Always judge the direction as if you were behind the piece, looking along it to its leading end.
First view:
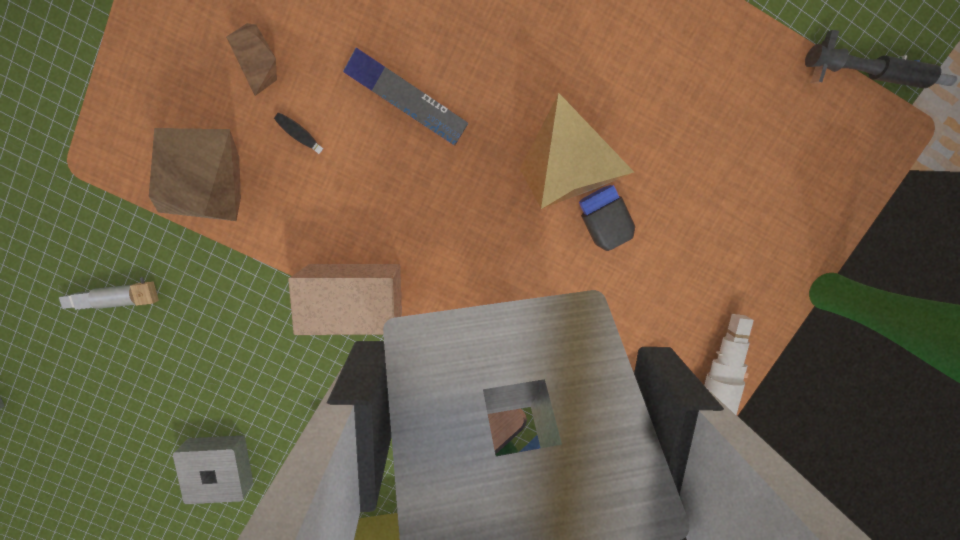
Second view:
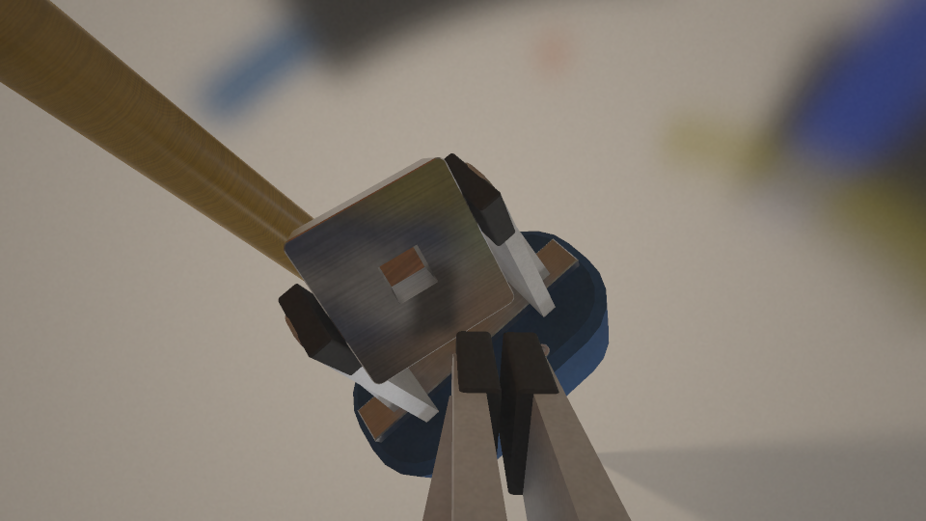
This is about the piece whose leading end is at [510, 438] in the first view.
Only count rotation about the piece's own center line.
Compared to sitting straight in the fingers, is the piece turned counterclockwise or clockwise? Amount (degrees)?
Counterclockwise, 10 degrees
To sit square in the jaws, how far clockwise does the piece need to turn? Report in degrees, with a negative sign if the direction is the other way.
10
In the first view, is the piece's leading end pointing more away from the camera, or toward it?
Away
